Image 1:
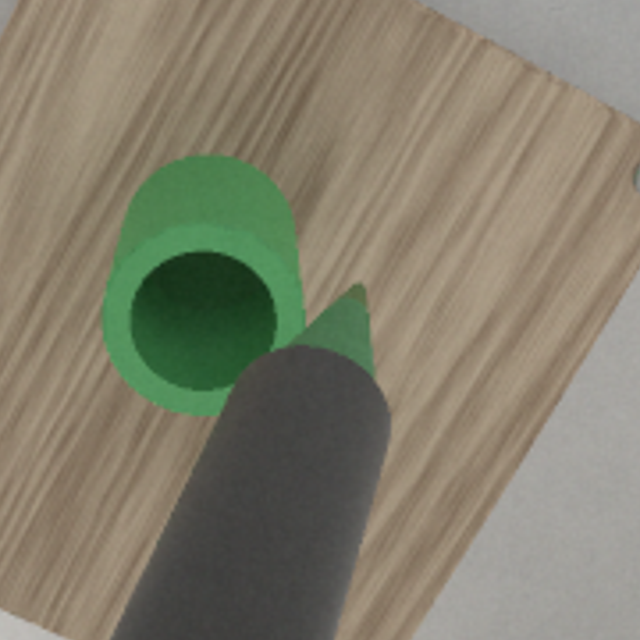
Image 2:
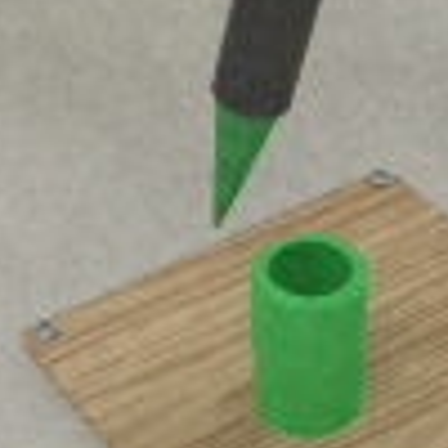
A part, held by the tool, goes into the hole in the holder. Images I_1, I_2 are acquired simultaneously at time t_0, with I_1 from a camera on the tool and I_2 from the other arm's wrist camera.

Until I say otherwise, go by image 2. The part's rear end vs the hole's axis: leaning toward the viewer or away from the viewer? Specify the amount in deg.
1 degree toward
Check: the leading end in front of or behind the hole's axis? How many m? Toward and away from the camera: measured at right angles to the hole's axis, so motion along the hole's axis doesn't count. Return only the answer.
0.002 m behind
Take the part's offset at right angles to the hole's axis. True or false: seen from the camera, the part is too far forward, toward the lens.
False
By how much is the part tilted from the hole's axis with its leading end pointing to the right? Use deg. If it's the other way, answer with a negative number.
-13
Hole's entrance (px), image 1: [203, 321]
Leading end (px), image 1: [358, 288]
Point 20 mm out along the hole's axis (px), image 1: [199, 379]
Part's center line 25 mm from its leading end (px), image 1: [323, 383]
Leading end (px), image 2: [216, 226]
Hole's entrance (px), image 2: [310, 268]
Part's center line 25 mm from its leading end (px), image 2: [242, 129]
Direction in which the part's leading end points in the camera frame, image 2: [-0.19, 0.75, 0.63]
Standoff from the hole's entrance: 0.010 m
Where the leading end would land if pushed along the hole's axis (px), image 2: [217, 263]
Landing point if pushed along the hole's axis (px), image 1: [352, 263]
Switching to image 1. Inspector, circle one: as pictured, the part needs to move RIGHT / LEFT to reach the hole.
Left
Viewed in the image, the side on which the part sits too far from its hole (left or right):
Right
